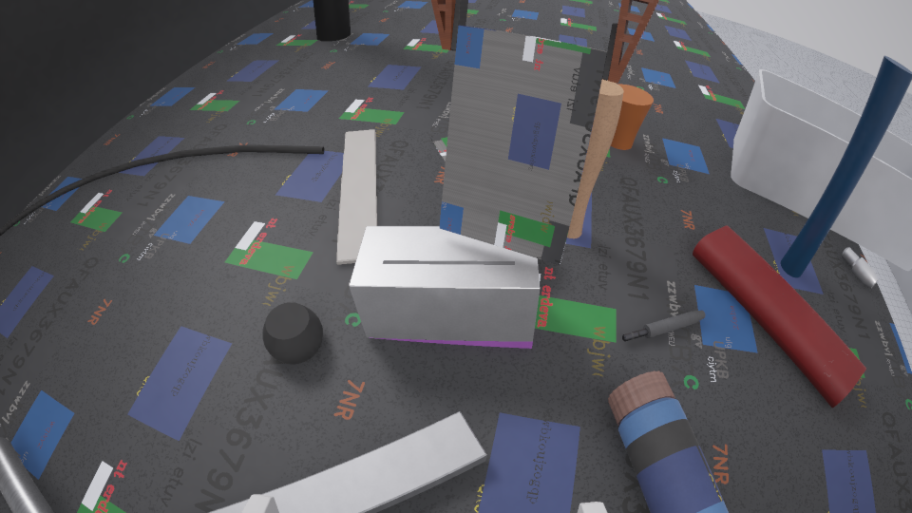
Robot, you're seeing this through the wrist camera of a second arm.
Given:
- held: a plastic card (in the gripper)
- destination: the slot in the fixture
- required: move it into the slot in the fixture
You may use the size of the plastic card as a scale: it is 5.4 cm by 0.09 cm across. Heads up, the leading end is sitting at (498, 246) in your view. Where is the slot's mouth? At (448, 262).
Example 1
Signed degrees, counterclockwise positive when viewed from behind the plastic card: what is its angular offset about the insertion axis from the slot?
-20.4
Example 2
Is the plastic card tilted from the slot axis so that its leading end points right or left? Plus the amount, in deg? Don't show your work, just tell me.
Left, 8.3°
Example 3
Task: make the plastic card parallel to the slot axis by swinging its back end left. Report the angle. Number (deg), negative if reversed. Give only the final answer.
+8.3
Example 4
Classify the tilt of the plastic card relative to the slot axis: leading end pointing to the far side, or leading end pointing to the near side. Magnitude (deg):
Near side, 12.5°
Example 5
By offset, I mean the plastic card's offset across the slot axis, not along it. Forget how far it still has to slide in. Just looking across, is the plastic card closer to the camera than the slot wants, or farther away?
farther away
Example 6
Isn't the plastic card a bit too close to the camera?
No
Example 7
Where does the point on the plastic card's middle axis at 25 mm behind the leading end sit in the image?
(506, 192)
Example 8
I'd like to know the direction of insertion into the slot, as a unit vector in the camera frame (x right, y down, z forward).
[0.05, 0.70, 0.71]
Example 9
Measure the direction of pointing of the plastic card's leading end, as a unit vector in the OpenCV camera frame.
[-0.09, 0.83, 0.54]
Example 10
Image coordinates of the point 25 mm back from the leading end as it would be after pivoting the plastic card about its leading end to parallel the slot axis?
(498, 199)
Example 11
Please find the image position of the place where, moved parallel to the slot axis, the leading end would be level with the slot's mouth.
(498, 250)
